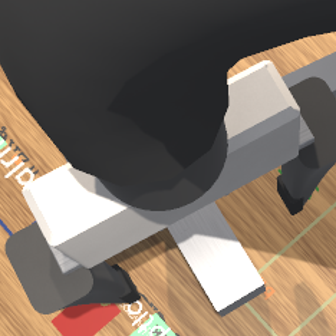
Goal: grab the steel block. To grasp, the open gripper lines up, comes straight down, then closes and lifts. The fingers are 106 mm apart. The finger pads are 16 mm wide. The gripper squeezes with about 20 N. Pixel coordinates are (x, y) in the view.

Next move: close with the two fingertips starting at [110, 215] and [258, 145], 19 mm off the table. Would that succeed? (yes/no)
no
